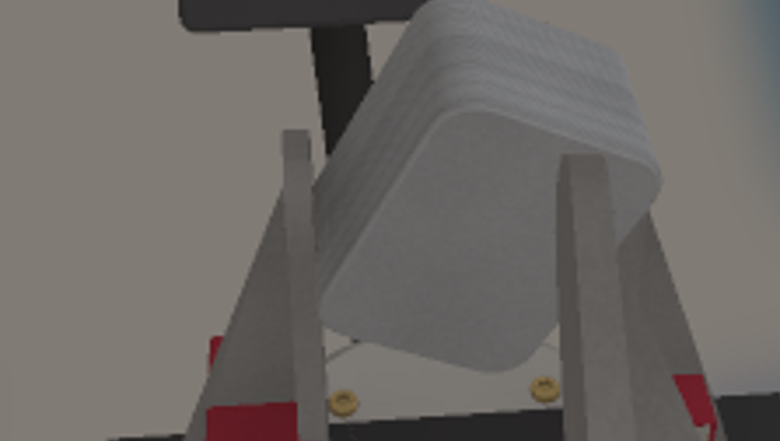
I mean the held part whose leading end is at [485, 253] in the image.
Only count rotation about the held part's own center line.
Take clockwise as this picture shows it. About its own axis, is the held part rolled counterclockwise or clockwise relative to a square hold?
clockwise

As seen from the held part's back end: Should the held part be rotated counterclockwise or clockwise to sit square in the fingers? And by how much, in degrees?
clockwise, 26.6 degrees

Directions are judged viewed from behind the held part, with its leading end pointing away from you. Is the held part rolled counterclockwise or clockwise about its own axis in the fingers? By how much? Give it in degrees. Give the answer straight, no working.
counterclockwise, 26.6 degrees
